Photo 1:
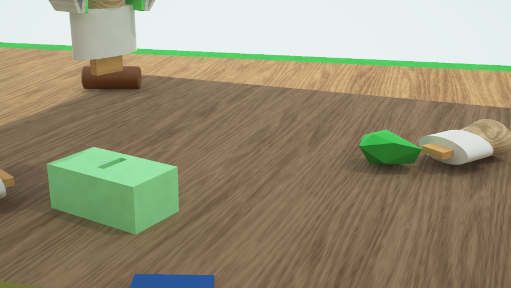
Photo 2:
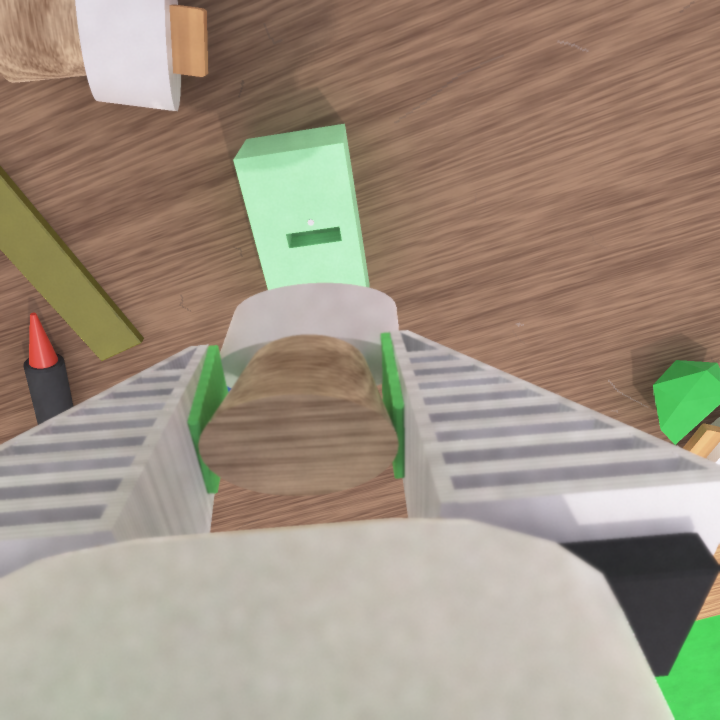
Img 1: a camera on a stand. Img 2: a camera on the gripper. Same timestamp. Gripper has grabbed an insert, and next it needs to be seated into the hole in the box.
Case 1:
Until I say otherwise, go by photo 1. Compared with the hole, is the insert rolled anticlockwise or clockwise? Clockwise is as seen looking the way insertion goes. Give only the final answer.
Clockwise
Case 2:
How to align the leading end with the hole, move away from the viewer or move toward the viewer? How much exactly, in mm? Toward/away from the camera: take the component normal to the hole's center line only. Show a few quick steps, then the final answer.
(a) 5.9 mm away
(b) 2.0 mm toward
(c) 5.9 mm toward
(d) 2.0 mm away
Photo 1: leading end at [107, 72], hole at [112, 163]
Photo 2: leading end at [317, 293], hole at [313, 237]
Let g be the gap along the axis, d the offset away from photo 1's camera, and s the offset to the right in photo 1
s ≈ 0.6 mm
In photo 1 it looks 46.3 mm out along the axis: 0.94 g + 0.33 d = 46.3
In photo 2 it looks 13.7 mm out along the axis: 0.39 g - 0.83 d + 0.39 s = 13.7
Solving: g = 47.2 mm, d = 5.9 mm
Answer: c
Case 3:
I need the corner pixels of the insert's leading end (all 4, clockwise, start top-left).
[91, 74], [116, 69], [122, 70], [97, 75]
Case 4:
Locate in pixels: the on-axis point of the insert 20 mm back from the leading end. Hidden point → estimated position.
[104, 33]
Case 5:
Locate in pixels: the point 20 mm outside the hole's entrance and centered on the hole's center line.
[109, 126]
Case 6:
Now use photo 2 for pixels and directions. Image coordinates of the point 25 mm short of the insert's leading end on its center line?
[310, 347]
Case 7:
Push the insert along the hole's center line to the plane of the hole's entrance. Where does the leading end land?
[325, 224]
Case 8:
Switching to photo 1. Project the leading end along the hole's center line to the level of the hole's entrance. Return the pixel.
[113, 159]
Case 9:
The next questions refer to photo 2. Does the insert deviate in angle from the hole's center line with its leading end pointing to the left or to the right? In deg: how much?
0°
